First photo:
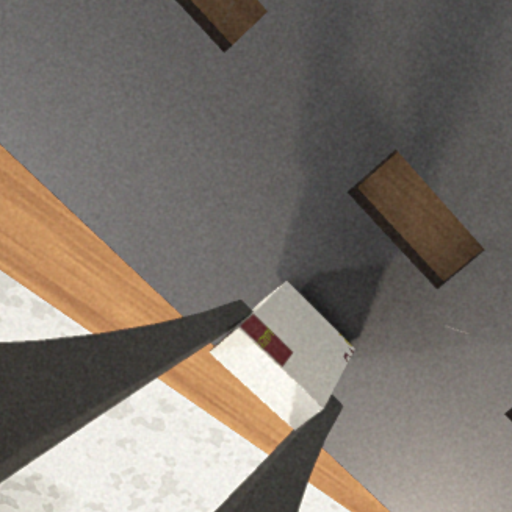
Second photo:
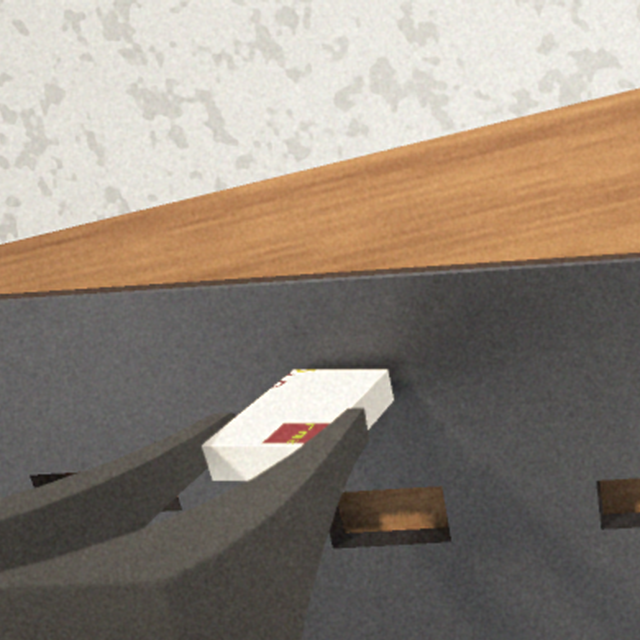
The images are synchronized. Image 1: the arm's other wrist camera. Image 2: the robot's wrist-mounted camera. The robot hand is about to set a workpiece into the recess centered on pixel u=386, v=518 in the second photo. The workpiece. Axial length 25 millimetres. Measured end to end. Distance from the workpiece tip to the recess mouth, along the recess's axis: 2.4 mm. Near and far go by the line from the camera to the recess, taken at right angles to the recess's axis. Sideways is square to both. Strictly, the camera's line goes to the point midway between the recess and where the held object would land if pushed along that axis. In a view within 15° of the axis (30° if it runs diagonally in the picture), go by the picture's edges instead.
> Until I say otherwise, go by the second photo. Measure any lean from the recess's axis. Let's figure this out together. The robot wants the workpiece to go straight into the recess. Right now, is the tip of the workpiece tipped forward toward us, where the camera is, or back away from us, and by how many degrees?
Forward toward us, 7 degrees.
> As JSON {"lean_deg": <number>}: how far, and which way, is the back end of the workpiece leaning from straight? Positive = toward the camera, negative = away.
{"lean_deg": -7}
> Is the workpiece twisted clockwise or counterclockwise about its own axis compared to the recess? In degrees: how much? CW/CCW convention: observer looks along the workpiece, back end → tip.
Clockwise, 2°
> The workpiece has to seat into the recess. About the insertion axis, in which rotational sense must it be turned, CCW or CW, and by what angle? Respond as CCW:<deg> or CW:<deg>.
CCW:2
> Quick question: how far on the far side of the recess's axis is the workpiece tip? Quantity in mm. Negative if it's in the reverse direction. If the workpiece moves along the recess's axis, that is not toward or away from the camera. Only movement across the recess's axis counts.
-16.4
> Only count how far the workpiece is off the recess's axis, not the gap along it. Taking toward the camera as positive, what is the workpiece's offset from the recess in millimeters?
16.4 mm
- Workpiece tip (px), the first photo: (309, 324)
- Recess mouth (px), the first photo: (417, 221)
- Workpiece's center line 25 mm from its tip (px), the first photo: (268, 379)
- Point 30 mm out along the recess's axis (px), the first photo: (364, 262)
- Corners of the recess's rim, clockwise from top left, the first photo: (346, 192), (395, 149), (485, 250), (437, 289)
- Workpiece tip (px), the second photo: (344, 385)
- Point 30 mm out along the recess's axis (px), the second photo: (318, 620)
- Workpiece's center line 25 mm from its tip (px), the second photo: (264, 462)
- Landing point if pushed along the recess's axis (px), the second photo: (349, 380)
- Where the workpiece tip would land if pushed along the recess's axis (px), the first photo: (314, 320)
